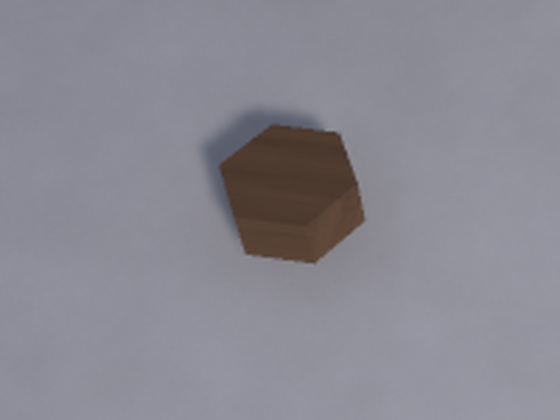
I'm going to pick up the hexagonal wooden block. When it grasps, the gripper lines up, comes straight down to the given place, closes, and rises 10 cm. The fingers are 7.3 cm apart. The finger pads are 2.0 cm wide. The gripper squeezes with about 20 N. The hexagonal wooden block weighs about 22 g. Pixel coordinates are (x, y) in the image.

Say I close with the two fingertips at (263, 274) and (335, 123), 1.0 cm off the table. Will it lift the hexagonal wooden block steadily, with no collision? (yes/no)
yes
